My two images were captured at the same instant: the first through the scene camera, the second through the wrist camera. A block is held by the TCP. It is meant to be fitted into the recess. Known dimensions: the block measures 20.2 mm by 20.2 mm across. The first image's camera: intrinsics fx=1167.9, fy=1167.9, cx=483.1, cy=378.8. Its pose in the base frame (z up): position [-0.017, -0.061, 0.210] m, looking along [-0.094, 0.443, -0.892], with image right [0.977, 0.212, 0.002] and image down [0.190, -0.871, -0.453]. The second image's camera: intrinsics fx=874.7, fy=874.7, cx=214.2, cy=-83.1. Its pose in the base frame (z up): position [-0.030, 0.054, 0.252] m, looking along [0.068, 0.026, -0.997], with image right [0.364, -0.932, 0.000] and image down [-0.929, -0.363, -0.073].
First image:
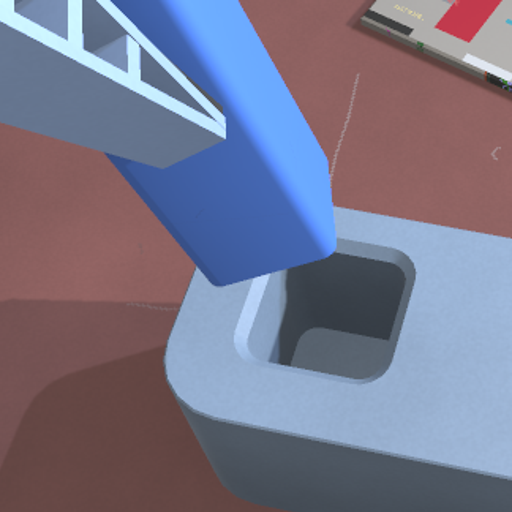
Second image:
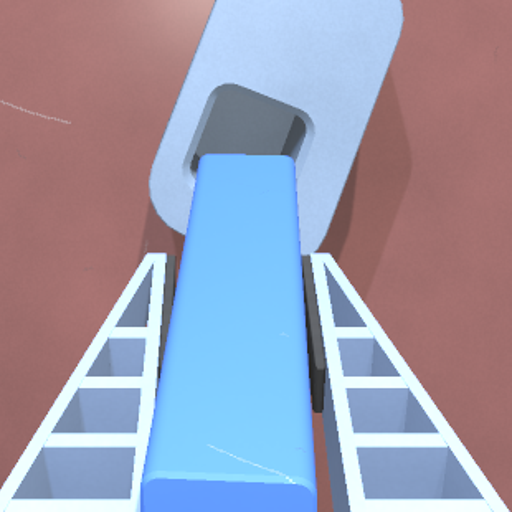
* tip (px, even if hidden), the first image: [270, 220]
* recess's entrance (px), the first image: [326, 305]
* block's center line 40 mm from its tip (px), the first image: [142, 31]
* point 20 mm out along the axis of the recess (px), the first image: [310, 239]
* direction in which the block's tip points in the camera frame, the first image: [0.24, 0.46, 0.86]
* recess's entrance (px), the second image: [248, 150]
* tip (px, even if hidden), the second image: [246, 198]
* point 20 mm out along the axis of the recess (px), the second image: [252, 168]
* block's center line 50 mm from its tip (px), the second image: [238, 352]
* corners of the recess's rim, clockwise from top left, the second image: [220, 86], [311, 122], [276, 215], [185, 178]
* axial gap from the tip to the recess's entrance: 24 mm
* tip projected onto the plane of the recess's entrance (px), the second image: [243, 173]
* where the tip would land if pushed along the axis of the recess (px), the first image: [293, 302]
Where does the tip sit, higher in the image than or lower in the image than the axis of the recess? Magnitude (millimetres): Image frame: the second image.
lower, 5 mm
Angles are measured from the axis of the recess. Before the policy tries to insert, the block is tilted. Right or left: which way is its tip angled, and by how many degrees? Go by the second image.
Right, 4 degrees
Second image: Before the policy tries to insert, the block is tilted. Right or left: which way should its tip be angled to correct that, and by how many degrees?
Left, 4 degrees
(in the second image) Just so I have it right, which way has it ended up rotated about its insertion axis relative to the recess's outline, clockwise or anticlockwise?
Anticlockwise
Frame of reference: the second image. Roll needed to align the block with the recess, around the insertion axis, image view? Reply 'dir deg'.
cw 21
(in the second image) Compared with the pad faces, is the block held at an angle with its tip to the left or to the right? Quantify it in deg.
right, 4°
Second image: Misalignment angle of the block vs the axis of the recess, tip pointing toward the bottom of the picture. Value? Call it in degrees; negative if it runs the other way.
-13
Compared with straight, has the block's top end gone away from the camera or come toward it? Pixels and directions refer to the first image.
Away
